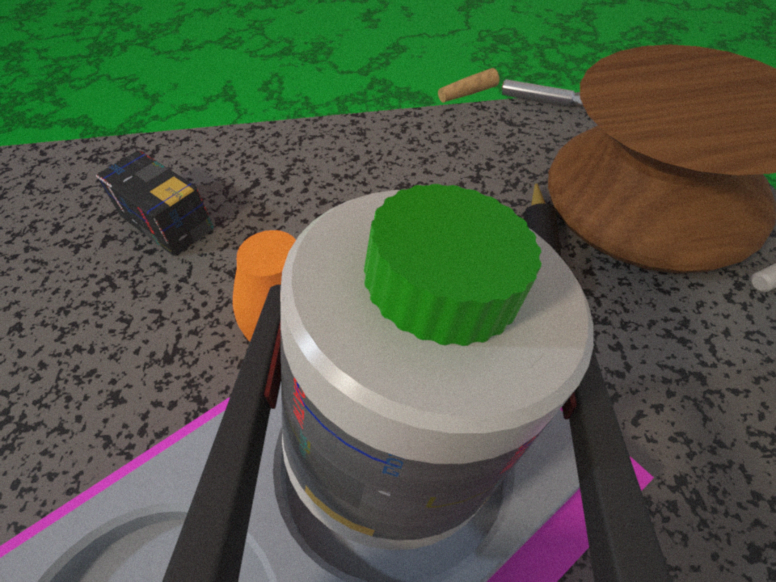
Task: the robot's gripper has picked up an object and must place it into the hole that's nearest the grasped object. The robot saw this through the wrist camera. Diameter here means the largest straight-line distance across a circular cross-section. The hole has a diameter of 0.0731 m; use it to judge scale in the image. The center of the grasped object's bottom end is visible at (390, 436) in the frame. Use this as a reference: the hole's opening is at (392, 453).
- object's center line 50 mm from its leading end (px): (423, 337)
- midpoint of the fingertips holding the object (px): (419, 293)
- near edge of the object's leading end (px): (400, 543)
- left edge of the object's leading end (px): (289, 436)
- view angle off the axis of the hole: 21 degrees
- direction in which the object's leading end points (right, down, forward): [-0.14, 0.67, 0.73]
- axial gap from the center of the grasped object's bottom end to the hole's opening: 1.48 cm
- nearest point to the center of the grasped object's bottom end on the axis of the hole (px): (391, 434)
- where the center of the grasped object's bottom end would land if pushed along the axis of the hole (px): (391, 455)
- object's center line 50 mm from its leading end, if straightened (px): (382, 348)
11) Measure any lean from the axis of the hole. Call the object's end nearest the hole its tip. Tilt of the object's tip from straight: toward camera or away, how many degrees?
Toward, 3°
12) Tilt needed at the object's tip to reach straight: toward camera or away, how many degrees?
Away, 3°
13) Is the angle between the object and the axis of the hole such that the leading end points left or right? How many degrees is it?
left, 11 degrees
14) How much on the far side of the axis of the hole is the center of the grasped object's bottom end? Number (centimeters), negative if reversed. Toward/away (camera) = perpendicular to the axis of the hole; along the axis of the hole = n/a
-0.06
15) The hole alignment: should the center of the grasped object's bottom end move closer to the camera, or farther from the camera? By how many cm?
farther, 0.06 cm
